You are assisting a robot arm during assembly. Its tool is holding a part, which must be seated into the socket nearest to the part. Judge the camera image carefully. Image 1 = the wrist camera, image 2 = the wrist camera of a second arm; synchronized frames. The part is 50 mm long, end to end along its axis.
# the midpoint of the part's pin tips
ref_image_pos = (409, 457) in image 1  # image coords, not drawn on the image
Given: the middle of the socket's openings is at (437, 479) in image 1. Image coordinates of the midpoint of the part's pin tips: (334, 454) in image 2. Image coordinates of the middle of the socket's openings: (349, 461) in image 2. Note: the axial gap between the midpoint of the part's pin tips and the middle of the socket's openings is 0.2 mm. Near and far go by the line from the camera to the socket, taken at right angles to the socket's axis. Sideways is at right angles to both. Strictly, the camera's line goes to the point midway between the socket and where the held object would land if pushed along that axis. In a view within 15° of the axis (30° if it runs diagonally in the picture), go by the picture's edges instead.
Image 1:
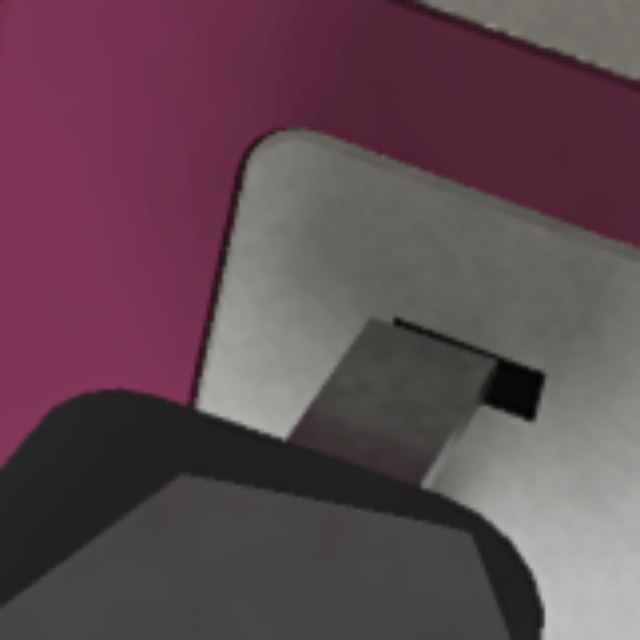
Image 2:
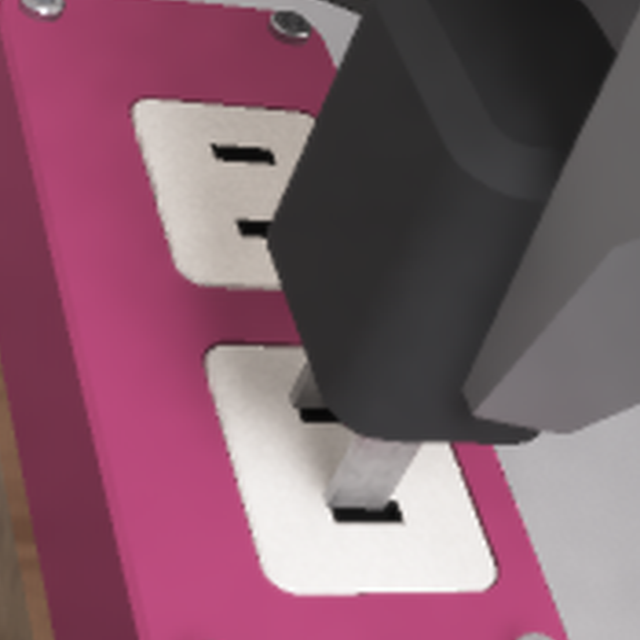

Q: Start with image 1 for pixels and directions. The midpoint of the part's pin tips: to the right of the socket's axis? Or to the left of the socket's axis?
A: Left

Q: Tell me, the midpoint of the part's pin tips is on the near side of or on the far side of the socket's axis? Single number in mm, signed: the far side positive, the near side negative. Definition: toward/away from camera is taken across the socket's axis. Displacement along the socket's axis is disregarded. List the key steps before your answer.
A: Image 1: leading end at (409, 457), socket at (437, 479)
Image 2: leading end at (334, 454), socket at (349, 461)
Let g be the gap along the axis, d the offset away from image 1's camera, and s the offset to the right in image 1
s ≈ -1.7 mm
In image 1 it looks -0.1 mm out along the axis: 0.66 g + 0.75 d + 0.01 s = -0.1
In image 2 it looks -0.1 mm out along the axis: 0.72 g - 0.65 d + 0.24 s = -0.1
Solving: g = 0.2 mm, d = -0.3 mm
So: -0.3

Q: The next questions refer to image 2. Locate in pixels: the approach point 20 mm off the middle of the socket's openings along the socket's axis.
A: (422, 322)

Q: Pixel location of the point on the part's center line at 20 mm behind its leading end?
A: (410, 314)

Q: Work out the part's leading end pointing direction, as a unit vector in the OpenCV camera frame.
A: [-0.26, 0.63, 0.74]

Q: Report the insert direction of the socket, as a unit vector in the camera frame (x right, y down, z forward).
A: [-0.24, 0.62, 0.74]

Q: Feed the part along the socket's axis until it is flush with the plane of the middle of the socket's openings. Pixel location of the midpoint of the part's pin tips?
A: (333, 455)

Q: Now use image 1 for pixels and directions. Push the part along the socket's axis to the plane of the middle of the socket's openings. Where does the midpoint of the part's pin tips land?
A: (410, 455)
